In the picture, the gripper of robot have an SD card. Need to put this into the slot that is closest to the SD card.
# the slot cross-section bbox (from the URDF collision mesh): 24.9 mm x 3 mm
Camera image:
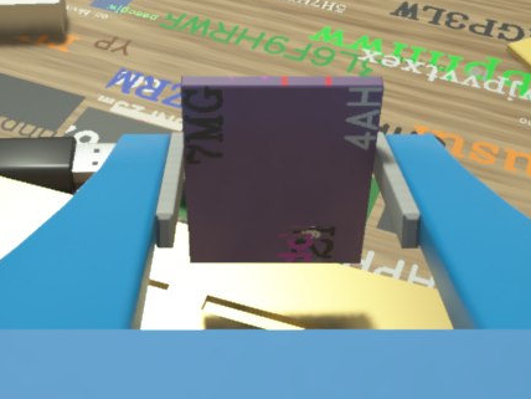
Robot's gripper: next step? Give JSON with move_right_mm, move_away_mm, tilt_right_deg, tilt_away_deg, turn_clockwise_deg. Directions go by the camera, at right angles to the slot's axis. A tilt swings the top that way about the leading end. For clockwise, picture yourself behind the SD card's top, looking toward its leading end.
{"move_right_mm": 2.1, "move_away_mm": -5.8, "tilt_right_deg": 0, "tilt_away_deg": 1, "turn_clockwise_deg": 19}
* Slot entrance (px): (286, 324)
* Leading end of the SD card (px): (274, 258)
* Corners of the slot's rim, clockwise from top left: (207, 294), (375, 340), (370, 357), (199, 309)
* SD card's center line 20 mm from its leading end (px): (278, 154)
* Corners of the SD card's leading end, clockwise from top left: (189, 253), (359, 253), (360, 264), (189, 264)
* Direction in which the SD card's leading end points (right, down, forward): [0.00, 0.76, 0.65]
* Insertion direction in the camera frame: [0.00, 0.77, 0.63]
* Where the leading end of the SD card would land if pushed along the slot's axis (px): (273, 291)
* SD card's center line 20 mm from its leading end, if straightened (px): (279, 153)
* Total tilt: 1°
